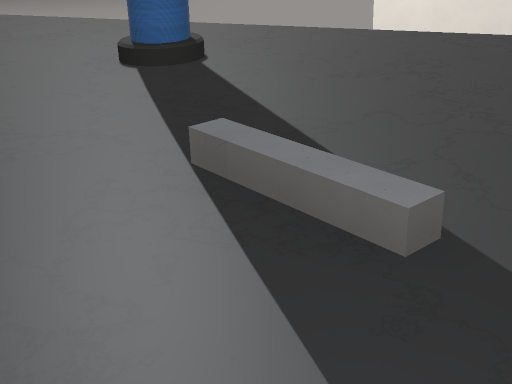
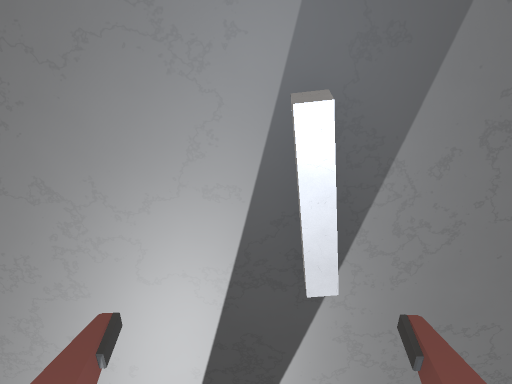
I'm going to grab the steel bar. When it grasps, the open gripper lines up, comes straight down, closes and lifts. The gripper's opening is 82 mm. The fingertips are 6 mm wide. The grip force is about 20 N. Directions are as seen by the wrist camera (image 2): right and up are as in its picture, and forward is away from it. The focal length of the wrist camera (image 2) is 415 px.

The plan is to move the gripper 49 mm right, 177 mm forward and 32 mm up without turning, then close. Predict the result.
It's held firmly, and lifts cleanly.

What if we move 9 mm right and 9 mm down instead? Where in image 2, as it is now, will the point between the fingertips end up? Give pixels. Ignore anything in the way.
[289, 349]

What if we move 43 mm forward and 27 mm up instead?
[258, 220]
